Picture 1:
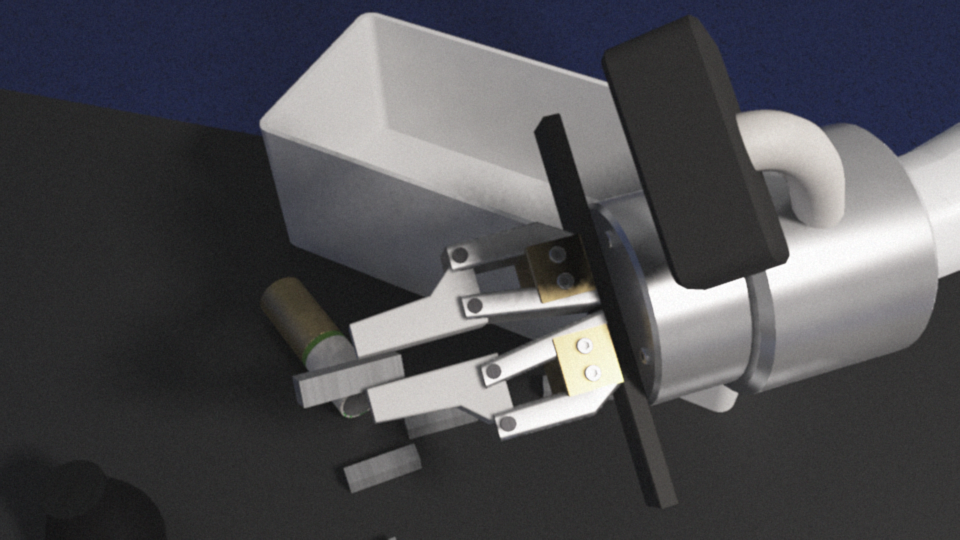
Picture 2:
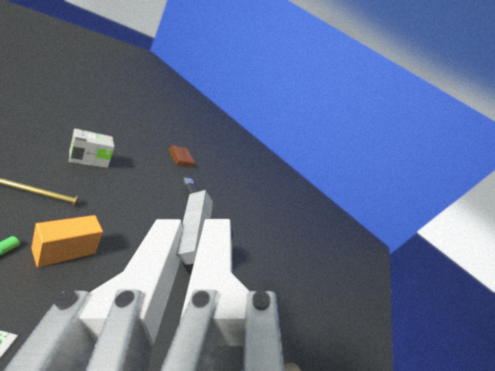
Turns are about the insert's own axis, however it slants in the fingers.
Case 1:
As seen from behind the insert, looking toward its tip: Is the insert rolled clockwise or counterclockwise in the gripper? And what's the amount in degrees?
19 degrees counterclockwise
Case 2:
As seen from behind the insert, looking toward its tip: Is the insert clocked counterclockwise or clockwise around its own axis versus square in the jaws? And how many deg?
19 degrees counterclockwise
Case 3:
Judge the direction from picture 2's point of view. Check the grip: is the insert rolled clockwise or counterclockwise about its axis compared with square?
counterclockwise
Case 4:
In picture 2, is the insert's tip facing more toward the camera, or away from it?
away
